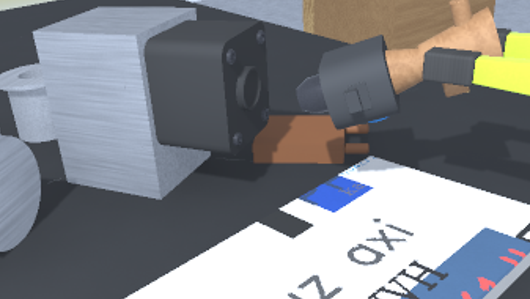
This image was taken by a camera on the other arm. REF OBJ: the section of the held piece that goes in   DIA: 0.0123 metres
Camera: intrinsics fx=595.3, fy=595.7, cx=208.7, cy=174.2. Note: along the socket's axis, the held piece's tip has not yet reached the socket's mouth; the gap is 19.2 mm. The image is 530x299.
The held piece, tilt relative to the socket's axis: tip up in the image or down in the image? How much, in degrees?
Down, 21°
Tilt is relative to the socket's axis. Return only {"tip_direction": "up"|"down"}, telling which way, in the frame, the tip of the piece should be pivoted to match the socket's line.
{"tip_direction": "up"}
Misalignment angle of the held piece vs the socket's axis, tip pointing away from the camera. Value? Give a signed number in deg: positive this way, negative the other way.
-7
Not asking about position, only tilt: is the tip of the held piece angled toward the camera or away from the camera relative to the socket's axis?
Toward
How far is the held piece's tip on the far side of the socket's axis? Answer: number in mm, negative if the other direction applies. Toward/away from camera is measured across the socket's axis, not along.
-3.2
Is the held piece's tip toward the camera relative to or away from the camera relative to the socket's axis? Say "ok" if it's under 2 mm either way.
Toward
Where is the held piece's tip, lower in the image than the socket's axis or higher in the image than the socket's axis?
Lower
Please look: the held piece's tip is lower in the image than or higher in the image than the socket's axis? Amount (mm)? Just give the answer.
Lower, 2.2 mm
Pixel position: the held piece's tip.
(300, 99)
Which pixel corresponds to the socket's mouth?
(252, 88)
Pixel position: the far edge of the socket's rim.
(260, 89)
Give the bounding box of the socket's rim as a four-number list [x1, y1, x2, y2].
[244, 70, 260, 107]
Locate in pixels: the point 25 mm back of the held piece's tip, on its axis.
(375, 77)
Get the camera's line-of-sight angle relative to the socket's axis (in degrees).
66°
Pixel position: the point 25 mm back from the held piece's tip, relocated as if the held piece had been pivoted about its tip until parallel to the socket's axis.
(375, 105)
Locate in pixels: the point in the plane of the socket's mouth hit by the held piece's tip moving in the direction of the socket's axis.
(248, 95)
